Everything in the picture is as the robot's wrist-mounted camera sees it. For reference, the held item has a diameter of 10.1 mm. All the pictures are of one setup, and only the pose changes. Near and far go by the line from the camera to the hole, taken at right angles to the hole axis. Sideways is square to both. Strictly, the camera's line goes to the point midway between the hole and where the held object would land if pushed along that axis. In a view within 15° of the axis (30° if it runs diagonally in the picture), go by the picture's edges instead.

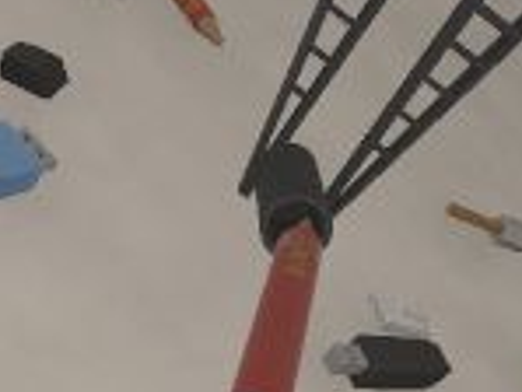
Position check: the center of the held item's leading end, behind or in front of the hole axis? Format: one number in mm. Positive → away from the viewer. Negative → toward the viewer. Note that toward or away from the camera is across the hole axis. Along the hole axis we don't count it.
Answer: -6
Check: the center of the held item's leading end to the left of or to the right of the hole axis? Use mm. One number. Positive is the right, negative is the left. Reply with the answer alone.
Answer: 3
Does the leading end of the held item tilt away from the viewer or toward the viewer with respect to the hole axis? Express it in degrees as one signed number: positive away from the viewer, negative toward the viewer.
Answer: 3
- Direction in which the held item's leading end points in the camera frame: [0.17, -0.53, 0.83]
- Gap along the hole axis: 10 mm

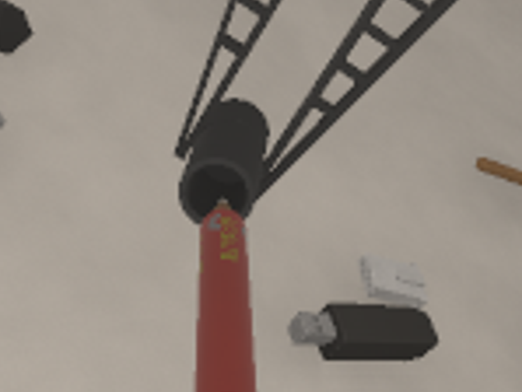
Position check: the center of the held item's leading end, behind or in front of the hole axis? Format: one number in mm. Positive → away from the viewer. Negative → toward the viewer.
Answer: 1
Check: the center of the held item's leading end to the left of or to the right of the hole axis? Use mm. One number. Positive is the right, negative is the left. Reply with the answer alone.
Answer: 2
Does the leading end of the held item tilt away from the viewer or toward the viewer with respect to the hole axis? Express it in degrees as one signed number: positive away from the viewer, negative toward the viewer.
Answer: 4
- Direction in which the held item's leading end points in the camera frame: [0.00, -0.57, 0.82]
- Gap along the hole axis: 0 mm

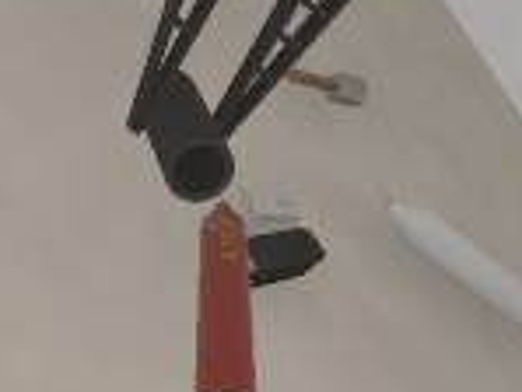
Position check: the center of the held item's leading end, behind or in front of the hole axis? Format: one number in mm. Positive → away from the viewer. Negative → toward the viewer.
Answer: -4
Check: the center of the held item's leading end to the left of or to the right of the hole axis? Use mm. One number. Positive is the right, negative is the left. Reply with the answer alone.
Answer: 2
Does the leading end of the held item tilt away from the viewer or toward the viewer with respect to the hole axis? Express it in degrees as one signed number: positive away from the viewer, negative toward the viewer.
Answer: 15
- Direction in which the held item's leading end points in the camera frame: [0.00, -0.57, 0.82]
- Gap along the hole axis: 22 mm

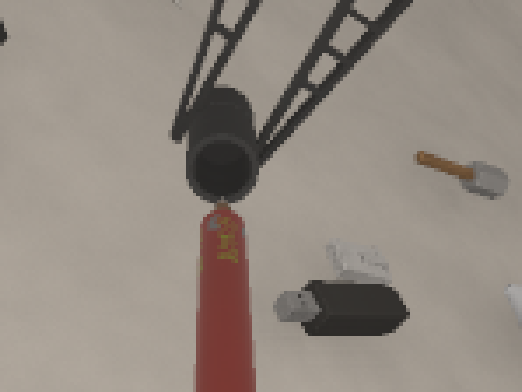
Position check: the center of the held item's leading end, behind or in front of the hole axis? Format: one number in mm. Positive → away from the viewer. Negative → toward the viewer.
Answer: 2
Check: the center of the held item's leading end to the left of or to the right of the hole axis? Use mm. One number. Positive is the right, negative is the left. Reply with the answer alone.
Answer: 0
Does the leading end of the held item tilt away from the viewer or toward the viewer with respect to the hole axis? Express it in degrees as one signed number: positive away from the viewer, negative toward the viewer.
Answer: 0
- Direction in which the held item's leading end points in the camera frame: [0.00, -0.57, 0.82]
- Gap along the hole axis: 16 mm

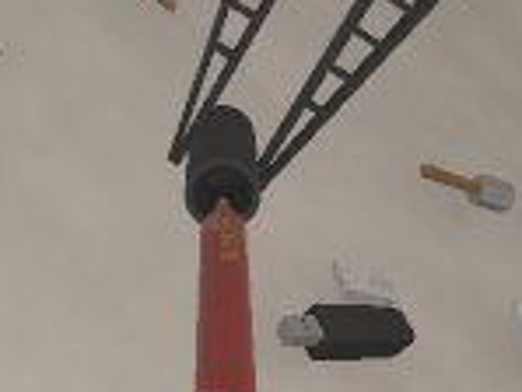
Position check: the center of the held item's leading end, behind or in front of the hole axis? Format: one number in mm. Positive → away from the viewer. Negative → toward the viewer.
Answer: 0
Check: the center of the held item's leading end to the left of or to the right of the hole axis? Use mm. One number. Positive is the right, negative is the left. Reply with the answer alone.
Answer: 0
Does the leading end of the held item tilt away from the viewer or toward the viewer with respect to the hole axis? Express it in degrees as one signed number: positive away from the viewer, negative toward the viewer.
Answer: 0
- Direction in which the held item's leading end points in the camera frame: [0.00, -0.57, 0.82]
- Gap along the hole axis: 3 mm

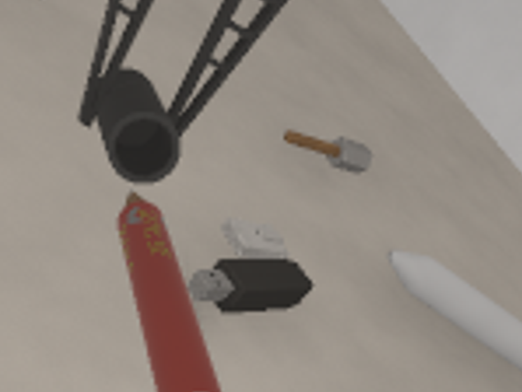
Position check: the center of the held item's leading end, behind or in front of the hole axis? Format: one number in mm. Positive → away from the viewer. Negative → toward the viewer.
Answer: 2
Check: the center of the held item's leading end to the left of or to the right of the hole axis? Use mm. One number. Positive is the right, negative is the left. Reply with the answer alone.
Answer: -7
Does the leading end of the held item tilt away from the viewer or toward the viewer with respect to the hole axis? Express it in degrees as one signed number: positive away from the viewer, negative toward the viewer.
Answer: -1
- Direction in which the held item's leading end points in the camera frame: [-0.19, -0.58, 0.79]
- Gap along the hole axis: 19 mm

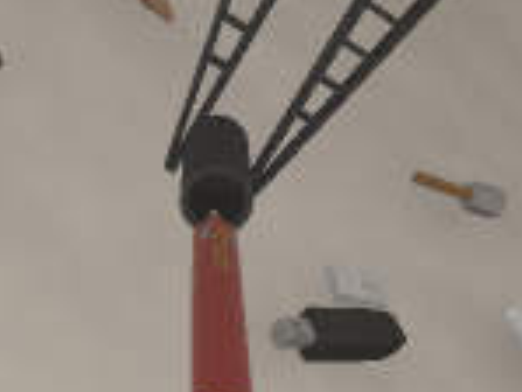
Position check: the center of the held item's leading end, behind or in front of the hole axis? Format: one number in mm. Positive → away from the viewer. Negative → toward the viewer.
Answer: -1
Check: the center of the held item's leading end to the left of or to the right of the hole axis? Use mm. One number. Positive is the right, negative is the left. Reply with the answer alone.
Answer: -1
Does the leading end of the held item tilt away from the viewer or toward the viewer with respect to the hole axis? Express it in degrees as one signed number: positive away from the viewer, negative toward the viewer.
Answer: 1
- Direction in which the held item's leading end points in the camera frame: [-0.02, -0.54, 0.84]
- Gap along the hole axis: 10 mm
